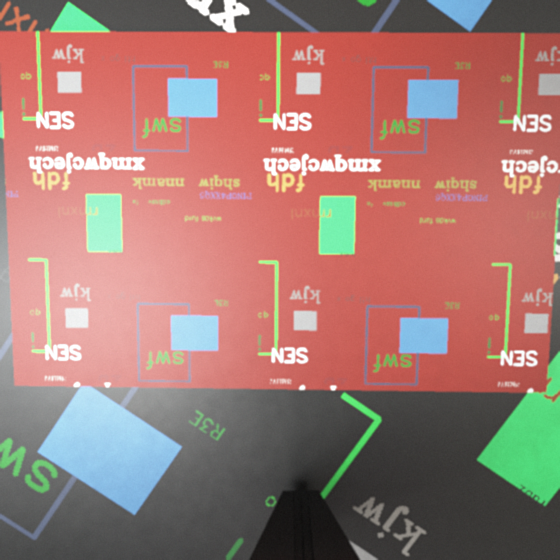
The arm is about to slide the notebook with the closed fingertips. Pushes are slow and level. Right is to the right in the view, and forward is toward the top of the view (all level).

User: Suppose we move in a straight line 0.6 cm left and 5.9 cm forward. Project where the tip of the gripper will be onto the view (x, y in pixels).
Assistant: (277, 290)

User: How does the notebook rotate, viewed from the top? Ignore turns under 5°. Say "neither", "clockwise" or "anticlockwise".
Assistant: neither
